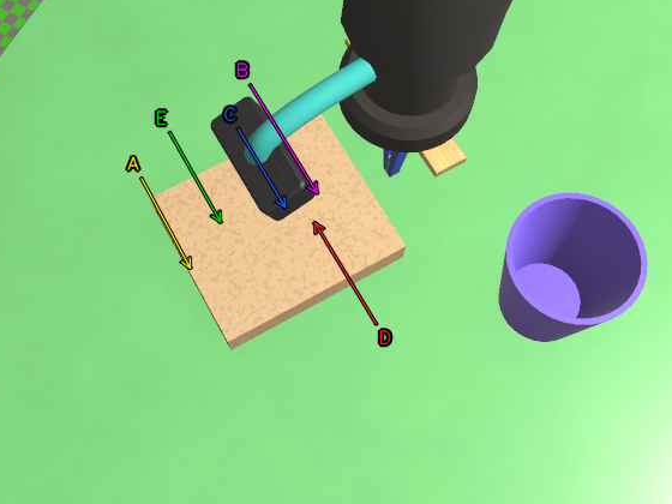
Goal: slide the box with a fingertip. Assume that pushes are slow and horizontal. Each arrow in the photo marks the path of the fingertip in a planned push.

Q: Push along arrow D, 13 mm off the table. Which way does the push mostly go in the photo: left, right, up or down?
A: up

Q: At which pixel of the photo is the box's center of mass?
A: (277, 227)

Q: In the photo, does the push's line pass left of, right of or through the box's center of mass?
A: Right of it

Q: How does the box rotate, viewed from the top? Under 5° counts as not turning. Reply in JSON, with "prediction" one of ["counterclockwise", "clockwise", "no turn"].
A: {"prediction": "counterclockwise"}
